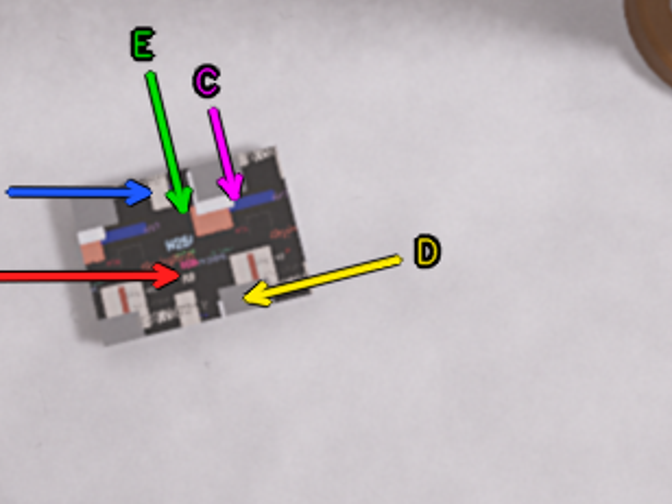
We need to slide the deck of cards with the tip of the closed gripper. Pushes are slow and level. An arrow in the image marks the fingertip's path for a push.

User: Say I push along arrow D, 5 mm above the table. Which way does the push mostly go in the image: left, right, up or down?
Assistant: left

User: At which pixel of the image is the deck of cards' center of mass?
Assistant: [192, 245]

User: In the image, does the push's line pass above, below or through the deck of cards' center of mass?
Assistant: Below it

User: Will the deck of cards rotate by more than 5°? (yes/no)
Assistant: yes
